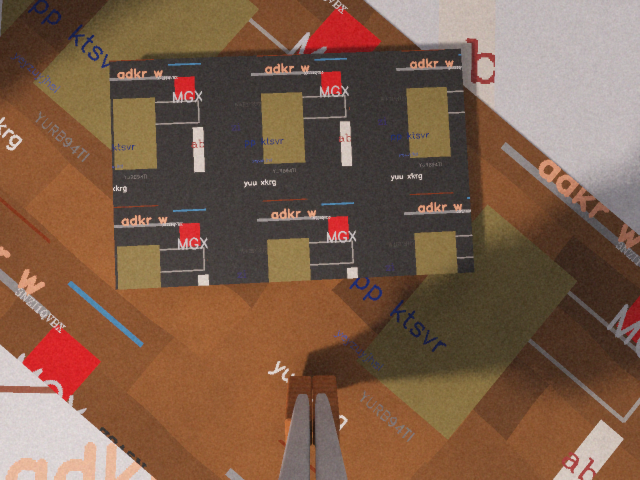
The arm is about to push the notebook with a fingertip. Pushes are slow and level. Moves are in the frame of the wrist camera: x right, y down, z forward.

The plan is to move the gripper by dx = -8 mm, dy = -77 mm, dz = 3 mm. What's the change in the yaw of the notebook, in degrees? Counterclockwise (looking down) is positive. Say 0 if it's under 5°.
0

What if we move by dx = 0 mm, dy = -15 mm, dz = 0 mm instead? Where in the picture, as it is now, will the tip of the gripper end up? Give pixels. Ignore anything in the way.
(312, 351)

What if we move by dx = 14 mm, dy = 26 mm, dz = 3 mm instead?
(346, 449)

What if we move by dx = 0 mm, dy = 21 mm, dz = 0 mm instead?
(312, 440)
